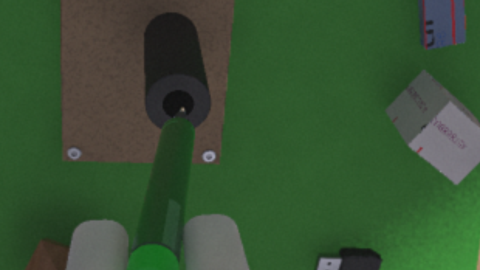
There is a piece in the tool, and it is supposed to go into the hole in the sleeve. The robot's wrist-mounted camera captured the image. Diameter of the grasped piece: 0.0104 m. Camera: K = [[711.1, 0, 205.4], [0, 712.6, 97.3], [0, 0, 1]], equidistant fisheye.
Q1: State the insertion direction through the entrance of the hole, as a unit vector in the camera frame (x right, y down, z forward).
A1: [-0.09, -0.45, 0.89]
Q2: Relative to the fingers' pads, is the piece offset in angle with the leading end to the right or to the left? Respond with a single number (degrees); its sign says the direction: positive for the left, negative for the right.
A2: -6
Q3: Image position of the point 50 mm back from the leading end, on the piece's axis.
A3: [171, 169]
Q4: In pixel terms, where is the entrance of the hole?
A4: [178, 104]
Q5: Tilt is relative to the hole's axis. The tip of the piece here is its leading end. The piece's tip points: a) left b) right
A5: b
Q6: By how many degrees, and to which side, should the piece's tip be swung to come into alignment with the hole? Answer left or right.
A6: 6 degrees, left
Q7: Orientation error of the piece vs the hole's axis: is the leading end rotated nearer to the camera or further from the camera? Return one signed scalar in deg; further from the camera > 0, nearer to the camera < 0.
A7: 10
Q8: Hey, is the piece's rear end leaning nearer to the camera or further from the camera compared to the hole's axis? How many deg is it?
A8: nearer, 10°
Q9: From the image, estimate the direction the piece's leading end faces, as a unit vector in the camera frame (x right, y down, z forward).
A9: [0.03, -0.30, 0.95]
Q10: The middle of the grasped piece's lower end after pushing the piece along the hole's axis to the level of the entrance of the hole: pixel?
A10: [181, 102]
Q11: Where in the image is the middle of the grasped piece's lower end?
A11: [182, 109]
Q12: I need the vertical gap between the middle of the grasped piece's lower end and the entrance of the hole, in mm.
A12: 5.2 mm
